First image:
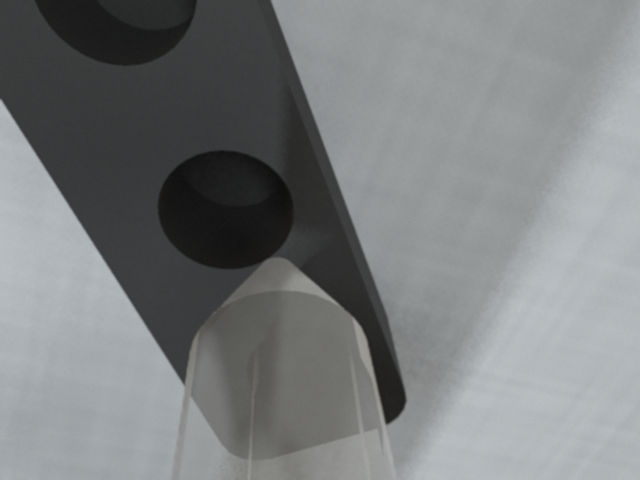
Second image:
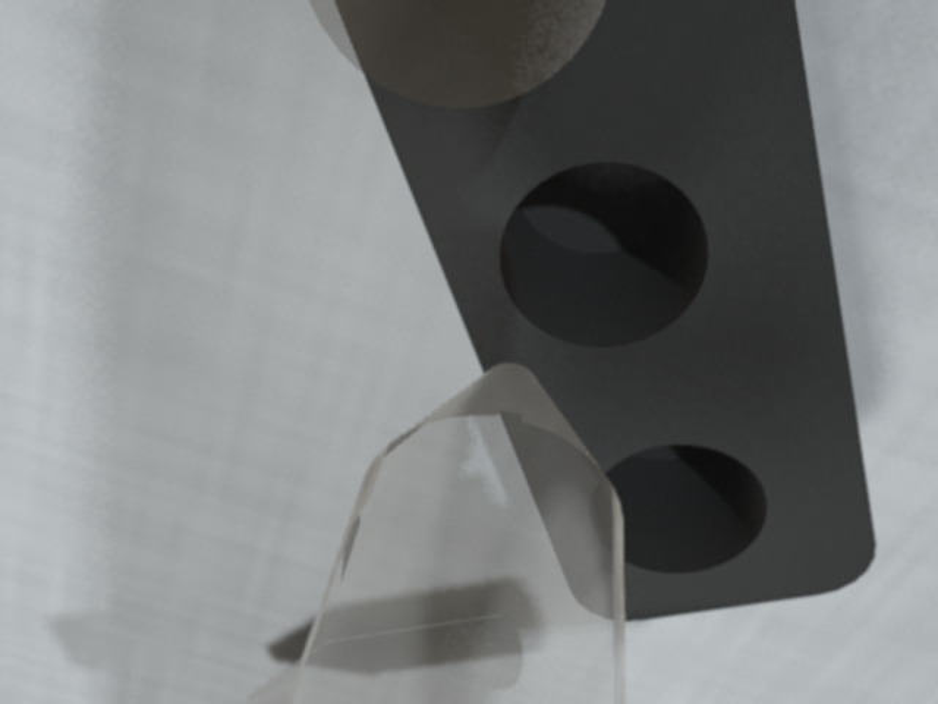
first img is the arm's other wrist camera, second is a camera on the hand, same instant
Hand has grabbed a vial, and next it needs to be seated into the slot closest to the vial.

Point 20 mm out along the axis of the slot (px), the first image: (218, 266)
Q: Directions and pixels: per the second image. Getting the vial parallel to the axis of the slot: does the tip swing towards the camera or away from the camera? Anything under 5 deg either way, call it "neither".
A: neither
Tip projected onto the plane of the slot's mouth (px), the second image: (523, 274)
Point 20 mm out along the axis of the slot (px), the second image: (605, 339)
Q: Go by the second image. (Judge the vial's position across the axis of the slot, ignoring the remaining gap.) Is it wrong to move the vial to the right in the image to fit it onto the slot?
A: No
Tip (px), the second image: (510, 385)
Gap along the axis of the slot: 0.0267 m
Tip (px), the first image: (277, 272)
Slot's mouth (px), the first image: (226, 213)
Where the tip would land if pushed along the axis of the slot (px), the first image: (277, 200)
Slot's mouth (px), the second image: (602, 260)
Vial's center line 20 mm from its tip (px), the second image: (491, 505)
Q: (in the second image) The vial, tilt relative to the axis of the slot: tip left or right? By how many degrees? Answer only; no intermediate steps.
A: 1 deg right
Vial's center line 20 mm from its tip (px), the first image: (279, 352)
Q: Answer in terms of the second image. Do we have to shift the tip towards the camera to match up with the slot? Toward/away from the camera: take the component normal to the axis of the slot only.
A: Yes
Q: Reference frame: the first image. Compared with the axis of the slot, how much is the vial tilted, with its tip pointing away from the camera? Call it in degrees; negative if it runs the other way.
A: 0
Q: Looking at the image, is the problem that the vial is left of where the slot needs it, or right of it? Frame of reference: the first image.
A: It's right of it.
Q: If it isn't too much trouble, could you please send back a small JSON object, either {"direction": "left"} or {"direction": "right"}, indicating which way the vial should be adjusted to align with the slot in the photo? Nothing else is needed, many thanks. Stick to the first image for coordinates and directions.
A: {"direction": "left"}
